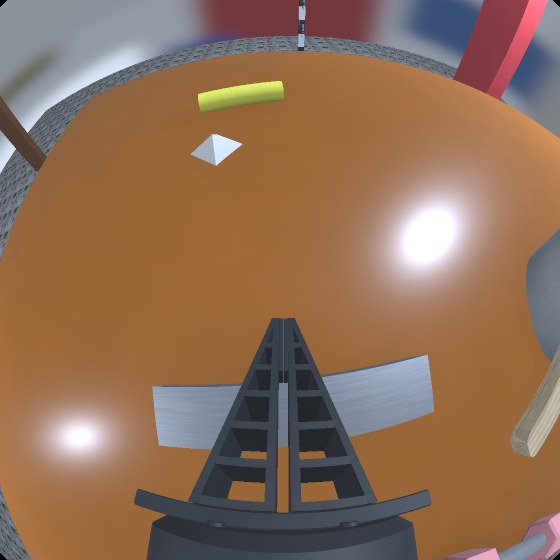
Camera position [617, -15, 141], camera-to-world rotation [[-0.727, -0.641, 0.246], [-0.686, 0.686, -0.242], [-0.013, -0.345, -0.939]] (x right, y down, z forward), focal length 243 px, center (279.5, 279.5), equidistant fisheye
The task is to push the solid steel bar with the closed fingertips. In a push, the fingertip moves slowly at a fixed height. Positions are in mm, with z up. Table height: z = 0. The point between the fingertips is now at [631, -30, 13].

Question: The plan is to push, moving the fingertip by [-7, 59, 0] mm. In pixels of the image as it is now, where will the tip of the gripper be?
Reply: [214, 411]

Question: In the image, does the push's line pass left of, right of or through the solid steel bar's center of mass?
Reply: Left of it

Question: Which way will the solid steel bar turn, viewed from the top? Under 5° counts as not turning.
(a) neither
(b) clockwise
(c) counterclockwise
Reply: c

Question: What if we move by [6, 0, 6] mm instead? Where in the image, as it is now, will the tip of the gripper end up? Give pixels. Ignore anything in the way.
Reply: [274, 314]
